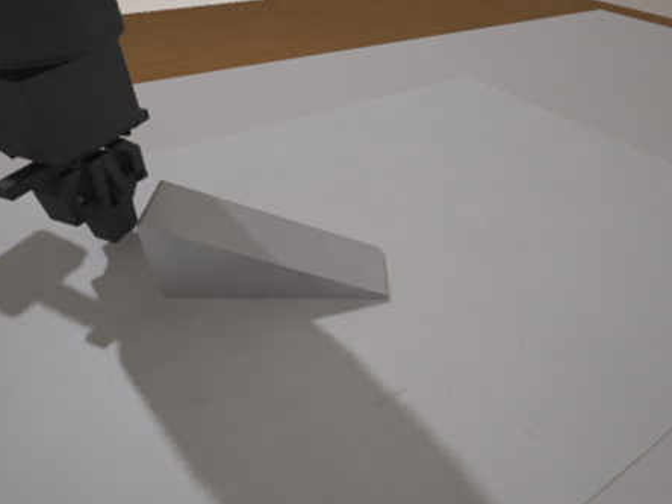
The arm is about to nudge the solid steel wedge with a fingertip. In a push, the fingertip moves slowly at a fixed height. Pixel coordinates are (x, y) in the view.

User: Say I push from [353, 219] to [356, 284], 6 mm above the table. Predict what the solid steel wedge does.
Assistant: It slides, and turns clockwise by about 30° (seen from above).
